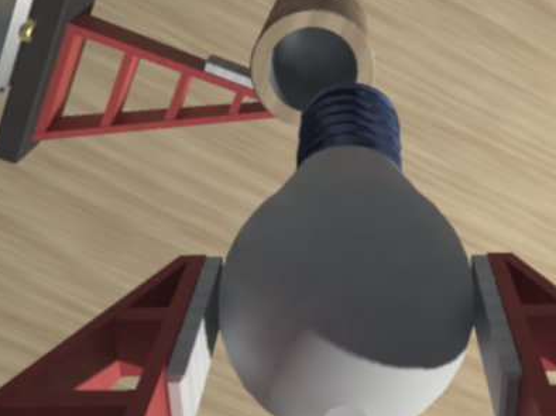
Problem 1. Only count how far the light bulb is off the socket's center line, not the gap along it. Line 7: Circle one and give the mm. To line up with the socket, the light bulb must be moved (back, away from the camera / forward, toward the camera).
Forward, toward the camera, 3.3 mm

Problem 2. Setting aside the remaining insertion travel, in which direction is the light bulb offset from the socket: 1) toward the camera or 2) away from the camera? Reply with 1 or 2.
2

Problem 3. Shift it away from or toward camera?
Toward

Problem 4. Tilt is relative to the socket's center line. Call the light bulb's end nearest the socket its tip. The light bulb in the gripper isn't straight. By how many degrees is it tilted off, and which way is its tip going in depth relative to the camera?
18°, tip toward the camera

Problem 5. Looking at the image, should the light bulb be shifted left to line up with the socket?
Yes

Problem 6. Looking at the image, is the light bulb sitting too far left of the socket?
No
